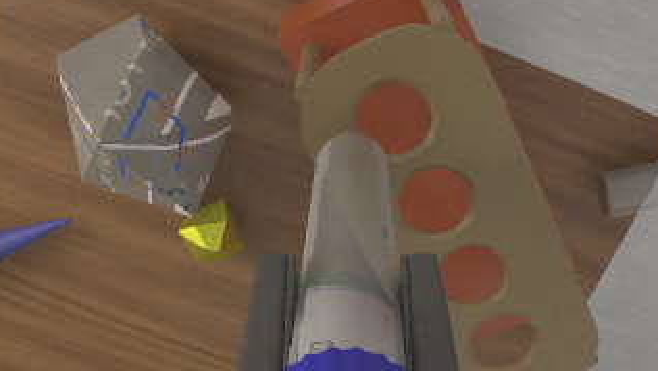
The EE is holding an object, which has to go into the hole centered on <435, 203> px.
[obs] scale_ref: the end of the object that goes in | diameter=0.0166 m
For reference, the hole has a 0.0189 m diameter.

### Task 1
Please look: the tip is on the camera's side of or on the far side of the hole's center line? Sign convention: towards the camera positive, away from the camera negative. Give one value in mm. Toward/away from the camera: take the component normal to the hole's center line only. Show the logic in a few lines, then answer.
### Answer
Tip at [351, 163], hole at [435, 203]
Gap along the axis ≈ 7.0 mm
Pushed straight in, it lands at [351, 152]
Its miss has a component of 61.7 px towards the camera
Scale that way ≈ 3.66 px/mm
Offset = 61.7 / 3.66 = 16.9 mm
=> 16.9
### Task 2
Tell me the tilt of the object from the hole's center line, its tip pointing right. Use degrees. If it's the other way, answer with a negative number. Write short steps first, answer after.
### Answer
Tip at [351, 163]
50 mm back along its center line: [349, 262]
If it were straight, that would be at [353, 271]
The difference has a component of 2.2 px left
At about 5.57 px/mm, that's 2.2 / 5.57 = 0.4 mm
Its tail end leans asin(0.4 / 50) = 0° that way
=> 0
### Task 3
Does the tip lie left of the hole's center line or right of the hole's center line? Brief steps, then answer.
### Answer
Tip at [351, 163], hole at [435, 203]
Gap along the axis ≈ 7.0 mm
Pushed straight in, it lands at [351, 152]
Its miss has a component of 75.9 px left
Scale that way ≈ 4.01 px/mm
Offset = 75.9 / 4.01 = 18.9 mm
=> left
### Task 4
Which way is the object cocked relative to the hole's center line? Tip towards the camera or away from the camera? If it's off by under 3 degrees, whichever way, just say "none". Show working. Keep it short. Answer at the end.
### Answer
If it were straight, the object would be seen about 23° from end-on
It's seen about 21° from end-on
Its tail end leans 23 - 21 = 2° towards the camera, so its tip points away from the camera
=> none
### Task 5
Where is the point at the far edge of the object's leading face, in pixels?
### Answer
[356, 192]
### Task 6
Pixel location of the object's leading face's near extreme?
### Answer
[347, 134]
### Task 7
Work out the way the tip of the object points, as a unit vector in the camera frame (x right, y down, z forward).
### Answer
[0.01, -0.30, 0.95]
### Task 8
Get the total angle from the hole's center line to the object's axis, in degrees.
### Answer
2 degrees
